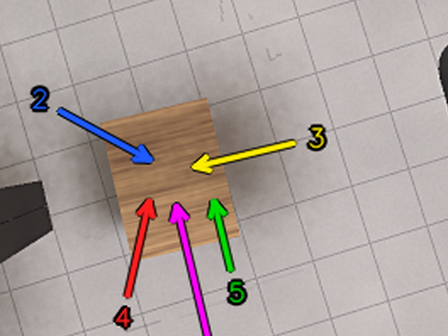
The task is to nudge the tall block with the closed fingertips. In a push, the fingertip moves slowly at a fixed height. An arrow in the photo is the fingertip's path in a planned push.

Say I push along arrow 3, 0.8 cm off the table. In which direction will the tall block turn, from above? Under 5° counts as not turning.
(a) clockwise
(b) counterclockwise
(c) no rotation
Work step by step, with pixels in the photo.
The push goes from (293, 143) to (195, 166).
In the photo, it goes mostly left.
The center of mass is at (169, 175).
The push's line passes through the center of mass.
Pushing left, through the center of mass, slides it with almost no turn.
Answer: c
